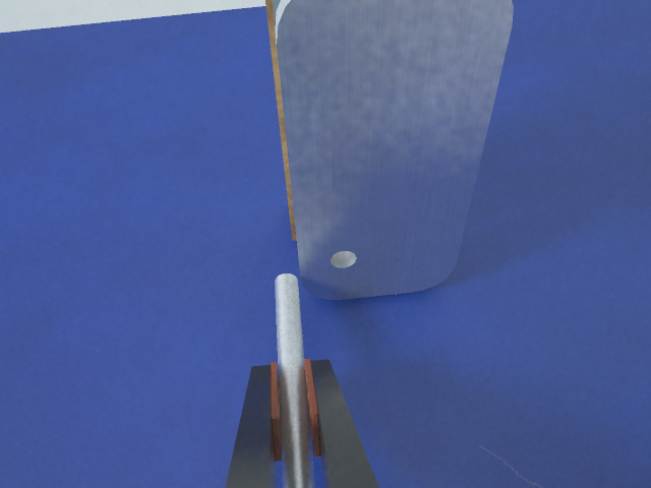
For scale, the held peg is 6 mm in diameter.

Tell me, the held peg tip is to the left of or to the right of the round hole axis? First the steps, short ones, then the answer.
Leading end at (286, 280), round hole at (343, 259)
Gap along the axis ≈ 0.5 mm
Pushed straight in, it lands at (286, 279)
Its miss has a component of 59.3 px to the left
Scale that way ≈ 3.88 px/mm
Offset = 59.3 / 3.88 = 15.3 mm
So: Left

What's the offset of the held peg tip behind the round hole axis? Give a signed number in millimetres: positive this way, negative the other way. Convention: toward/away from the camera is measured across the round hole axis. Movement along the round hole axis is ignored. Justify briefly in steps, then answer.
Leading end at (286, 280), round hole at (343, 259)
Gap along the axis ≈ 0.5 mm
Pushed straight in, it lands at (286, 279)
Its miss has a component of 12.8 px away from the viewer
Scale that way ≈ 2.47 px/mm
Offset = 12.8 / 2.47 = 5.2 mm
So: 5.2

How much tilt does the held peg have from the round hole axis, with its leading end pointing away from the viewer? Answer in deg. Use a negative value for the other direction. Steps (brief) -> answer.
If it were straight, the held peg would be seen about 51° from end-on
It's seen about 45° from end-on
Its back end leans 51 - 45 = 6° toward the viewer, so its leading end points away from the viewer
So: 6
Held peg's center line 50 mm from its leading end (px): (297, 464)
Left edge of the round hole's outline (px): (330, 261)
